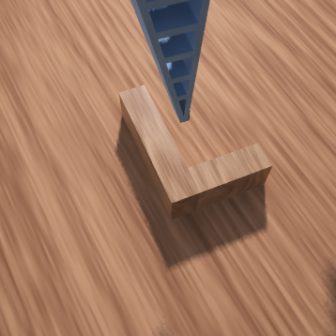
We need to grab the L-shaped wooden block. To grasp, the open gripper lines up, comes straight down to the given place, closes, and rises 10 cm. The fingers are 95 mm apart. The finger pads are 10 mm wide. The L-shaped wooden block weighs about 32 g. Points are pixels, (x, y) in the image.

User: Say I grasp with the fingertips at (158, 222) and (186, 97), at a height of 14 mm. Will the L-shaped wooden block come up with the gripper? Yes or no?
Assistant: Yes
